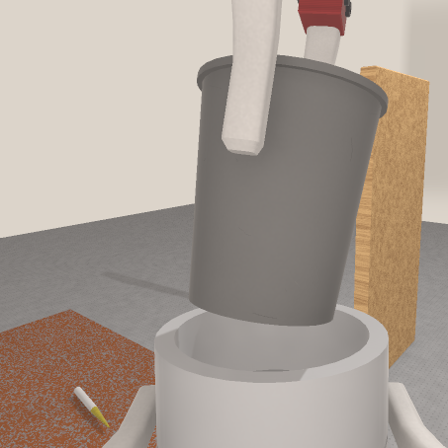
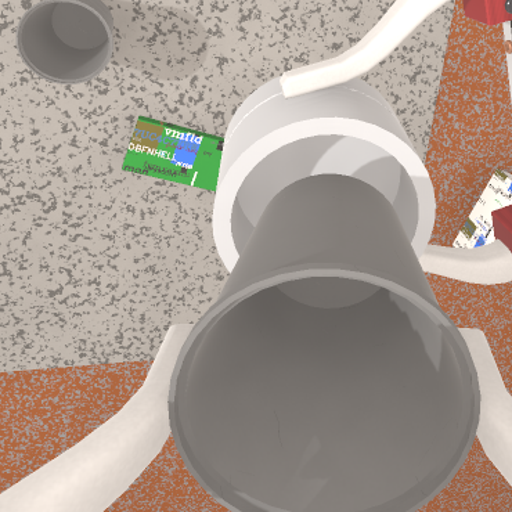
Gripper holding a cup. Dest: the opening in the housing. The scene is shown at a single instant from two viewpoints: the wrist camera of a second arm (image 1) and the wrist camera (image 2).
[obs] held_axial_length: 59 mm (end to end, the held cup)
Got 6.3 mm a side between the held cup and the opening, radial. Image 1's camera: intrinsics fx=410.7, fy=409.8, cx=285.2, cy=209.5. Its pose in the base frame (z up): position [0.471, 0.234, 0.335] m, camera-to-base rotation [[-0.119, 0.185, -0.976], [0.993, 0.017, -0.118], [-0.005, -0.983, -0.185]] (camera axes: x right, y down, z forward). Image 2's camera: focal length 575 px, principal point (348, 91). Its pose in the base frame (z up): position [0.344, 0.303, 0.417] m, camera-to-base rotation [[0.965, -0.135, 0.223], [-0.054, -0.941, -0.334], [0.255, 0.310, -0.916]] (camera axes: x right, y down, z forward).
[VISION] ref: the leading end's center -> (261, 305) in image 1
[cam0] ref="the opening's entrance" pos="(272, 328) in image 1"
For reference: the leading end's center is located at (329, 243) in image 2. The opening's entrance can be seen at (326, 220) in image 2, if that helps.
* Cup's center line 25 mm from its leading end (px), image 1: (274, 214)
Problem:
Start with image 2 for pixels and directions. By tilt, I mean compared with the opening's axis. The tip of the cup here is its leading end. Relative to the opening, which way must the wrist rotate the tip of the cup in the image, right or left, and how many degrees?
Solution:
Left, 5 degrees
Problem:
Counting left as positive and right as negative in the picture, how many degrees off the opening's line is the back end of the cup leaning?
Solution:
5°
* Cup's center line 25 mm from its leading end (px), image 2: (328, 296)
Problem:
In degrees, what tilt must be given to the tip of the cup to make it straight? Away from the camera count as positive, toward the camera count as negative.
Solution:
-8°
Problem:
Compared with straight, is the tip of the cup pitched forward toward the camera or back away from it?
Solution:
The tip is pitched back away from the camera.
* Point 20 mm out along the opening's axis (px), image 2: (335, 266)
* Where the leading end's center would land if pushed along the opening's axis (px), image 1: (261, 328)
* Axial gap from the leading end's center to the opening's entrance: 0.0064 m
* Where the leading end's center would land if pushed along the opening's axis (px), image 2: (327, 229)
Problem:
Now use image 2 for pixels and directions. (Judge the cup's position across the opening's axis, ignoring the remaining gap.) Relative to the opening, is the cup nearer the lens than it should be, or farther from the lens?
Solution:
Farther
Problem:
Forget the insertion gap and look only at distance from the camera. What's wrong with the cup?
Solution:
Too far from the camera.
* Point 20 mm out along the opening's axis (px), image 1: (272, 256)
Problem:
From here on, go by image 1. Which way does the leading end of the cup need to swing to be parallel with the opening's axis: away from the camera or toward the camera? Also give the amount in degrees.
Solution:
5° away
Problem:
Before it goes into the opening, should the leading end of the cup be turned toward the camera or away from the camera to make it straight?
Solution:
away
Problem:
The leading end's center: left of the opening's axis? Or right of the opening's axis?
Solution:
Left
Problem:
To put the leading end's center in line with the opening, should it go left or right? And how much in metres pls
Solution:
0.0029 m right
